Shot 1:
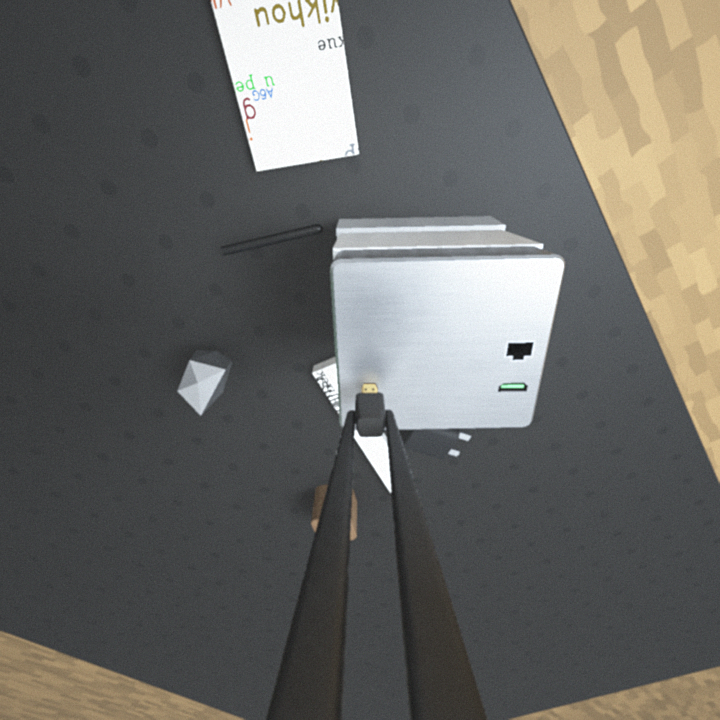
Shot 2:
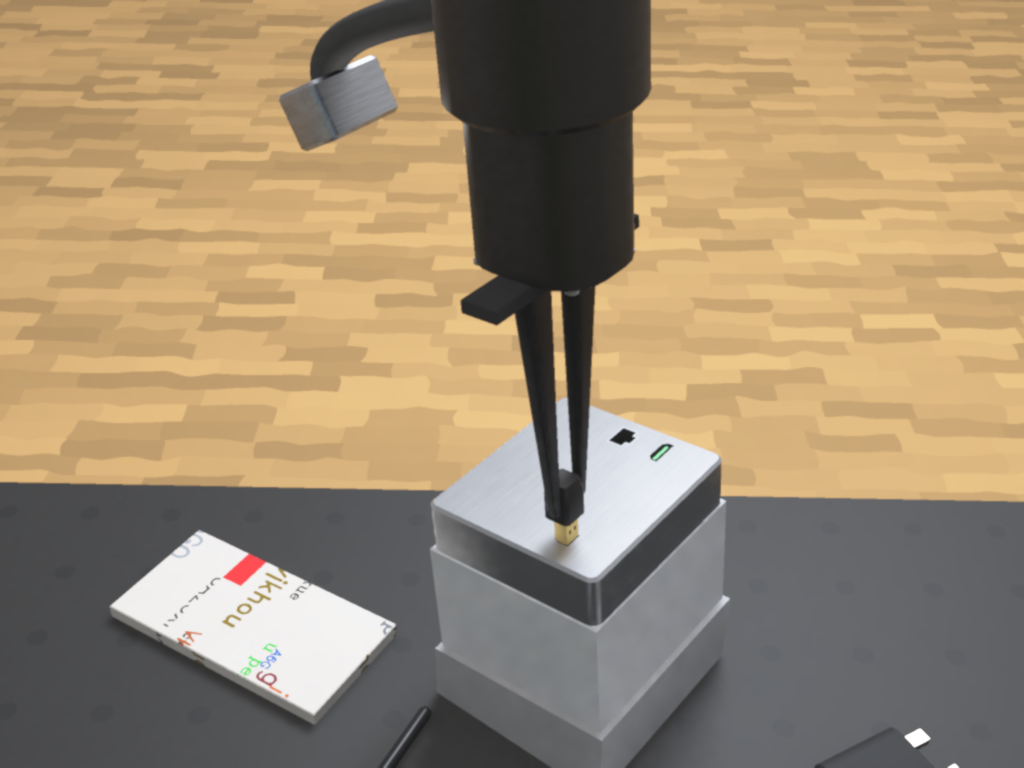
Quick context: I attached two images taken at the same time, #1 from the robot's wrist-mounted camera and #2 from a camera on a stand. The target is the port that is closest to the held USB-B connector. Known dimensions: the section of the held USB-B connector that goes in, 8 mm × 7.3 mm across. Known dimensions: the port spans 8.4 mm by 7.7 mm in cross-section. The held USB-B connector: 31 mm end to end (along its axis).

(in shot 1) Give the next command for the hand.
It's lined up and straight, so push it straight in.
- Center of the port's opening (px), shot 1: (369, 389)
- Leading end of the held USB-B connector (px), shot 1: (369, 389)
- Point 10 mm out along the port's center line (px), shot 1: (369, 400)
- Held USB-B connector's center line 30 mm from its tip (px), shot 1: (370, 426)
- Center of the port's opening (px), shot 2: (566, 537)
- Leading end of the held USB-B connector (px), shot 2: (565, 537)
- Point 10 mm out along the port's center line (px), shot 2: (565, 518)
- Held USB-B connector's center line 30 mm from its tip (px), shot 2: (563, 480)
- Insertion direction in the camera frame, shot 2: [0.06, 0.83, 0.55]
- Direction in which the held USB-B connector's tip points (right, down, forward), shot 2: [0.06, 0.83, 0.55]
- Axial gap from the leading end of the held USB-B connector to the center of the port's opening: 0 mm
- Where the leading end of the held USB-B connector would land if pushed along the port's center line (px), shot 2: (565, 537)
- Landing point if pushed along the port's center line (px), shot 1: (369, 389)
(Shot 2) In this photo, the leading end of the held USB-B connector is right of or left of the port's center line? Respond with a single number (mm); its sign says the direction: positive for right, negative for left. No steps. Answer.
0
